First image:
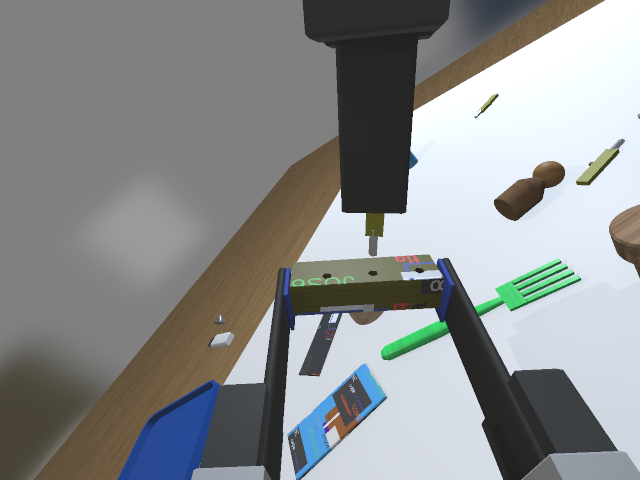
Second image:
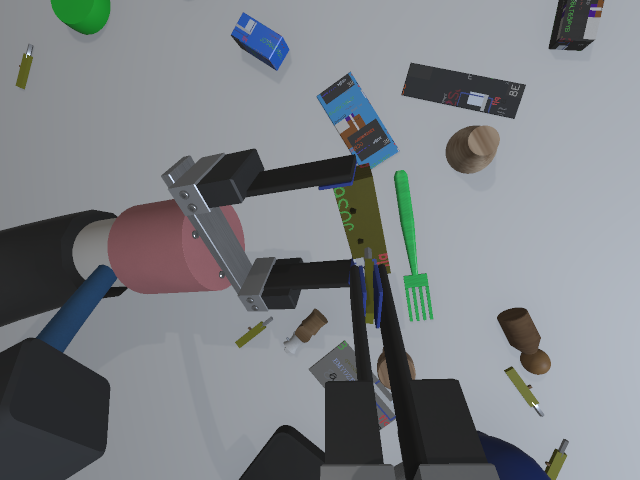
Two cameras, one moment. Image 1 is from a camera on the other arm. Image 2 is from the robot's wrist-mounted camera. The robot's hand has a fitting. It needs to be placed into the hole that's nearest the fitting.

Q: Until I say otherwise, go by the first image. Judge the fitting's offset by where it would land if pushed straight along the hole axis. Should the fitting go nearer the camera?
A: Yes

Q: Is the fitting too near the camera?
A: No

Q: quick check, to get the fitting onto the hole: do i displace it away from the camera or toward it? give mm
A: toward the camera, 3.4 mm

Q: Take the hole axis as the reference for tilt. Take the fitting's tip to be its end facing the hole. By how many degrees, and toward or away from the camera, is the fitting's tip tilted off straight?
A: 6 degrees, away from the camera.
